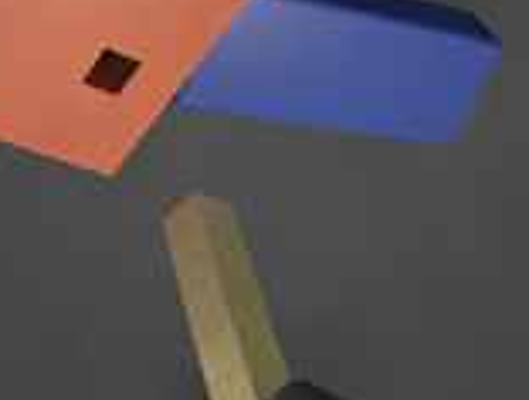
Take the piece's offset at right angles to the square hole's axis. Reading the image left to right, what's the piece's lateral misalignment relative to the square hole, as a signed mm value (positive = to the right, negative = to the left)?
+4 mm
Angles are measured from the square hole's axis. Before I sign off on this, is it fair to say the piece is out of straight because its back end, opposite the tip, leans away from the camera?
Yes
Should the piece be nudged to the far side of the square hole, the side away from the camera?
No
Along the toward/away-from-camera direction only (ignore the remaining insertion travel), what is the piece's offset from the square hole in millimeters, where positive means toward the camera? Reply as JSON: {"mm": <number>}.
{"mm": -4}
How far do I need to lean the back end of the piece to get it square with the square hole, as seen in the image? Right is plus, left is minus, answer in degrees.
7°
